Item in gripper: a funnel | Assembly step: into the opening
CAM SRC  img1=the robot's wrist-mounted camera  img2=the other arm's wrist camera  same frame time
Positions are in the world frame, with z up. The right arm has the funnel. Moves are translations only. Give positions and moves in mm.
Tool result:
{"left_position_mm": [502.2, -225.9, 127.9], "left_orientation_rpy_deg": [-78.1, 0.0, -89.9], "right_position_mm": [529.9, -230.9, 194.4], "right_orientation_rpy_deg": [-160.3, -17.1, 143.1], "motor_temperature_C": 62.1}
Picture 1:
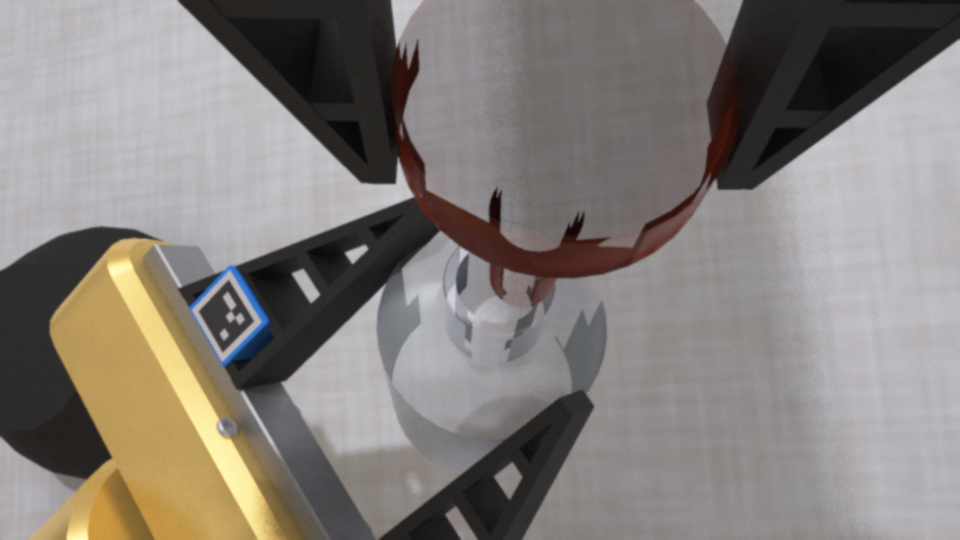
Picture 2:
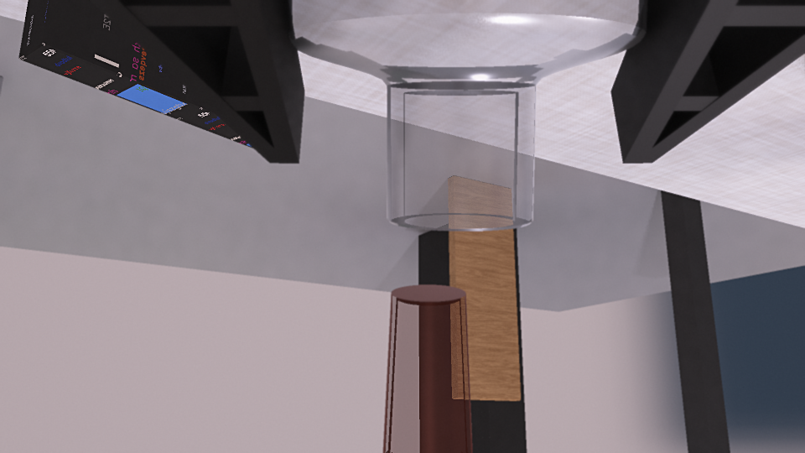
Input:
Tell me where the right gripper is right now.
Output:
[529.9, -230.9, 194.4]
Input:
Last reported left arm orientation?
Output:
[-78.1, 0.0, -89.9]
